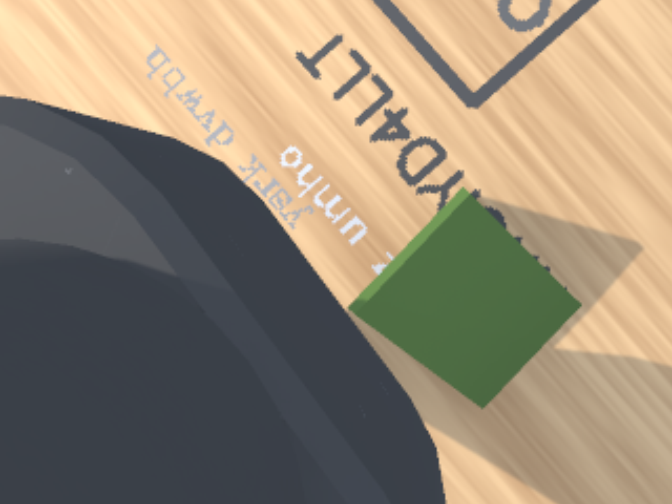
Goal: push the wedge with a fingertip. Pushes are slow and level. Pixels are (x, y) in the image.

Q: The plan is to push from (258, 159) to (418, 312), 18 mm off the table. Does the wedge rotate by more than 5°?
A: Yes.
